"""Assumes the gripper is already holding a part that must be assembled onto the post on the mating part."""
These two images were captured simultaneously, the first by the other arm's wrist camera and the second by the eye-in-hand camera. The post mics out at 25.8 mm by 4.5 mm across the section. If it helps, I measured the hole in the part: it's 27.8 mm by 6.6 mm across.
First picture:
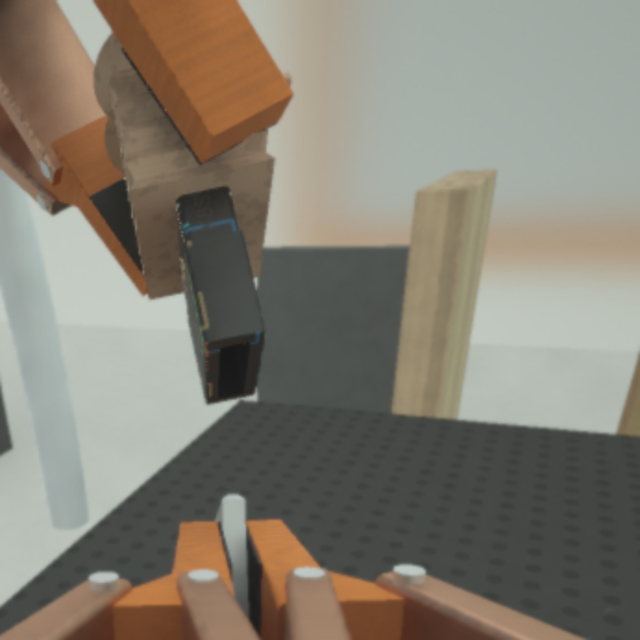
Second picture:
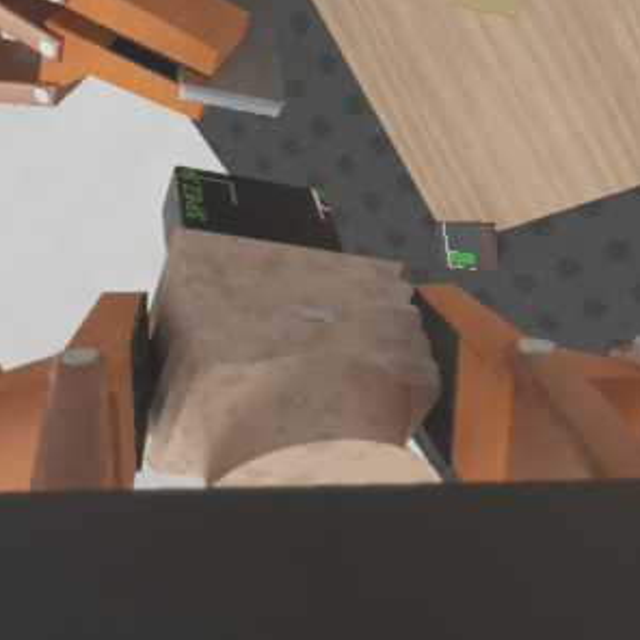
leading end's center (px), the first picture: [232, 372]
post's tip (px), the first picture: [228, 505]
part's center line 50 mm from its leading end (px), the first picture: [190, 180]
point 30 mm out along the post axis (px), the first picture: [224, 374]
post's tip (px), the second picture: [231, 103]
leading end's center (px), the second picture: [242, 201]
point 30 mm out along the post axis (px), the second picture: [236, 189]
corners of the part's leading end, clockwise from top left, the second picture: [174, 163], [324, 190], [304, 236], [160, 212]
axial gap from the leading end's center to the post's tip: 31.2 mm
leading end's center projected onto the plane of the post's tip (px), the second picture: [236, 112]
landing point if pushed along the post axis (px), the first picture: [237, 506]
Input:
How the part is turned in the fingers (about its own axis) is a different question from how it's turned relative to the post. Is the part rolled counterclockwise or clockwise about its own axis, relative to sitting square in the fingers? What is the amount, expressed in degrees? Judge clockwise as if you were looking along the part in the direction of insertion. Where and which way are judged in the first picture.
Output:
clockwise, 17 degrees
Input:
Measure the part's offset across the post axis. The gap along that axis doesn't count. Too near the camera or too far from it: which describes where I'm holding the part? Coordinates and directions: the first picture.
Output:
Too far from it.
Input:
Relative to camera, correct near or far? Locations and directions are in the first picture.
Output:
Near
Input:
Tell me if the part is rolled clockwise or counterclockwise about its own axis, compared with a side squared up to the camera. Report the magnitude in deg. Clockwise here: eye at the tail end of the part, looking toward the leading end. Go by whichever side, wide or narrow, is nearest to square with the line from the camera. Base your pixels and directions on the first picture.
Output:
counterclockwise, 7 degrees
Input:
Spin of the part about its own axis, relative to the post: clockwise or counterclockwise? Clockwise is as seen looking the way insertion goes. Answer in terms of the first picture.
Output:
clockwise
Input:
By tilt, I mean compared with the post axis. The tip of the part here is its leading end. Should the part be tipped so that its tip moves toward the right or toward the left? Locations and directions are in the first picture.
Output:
Its tip should move toward the left.
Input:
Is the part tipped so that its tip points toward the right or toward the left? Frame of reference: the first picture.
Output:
Its tip points toward the right.
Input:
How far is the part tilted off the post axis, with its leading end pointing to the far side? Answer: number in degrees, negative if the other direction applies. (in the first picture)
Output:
-2
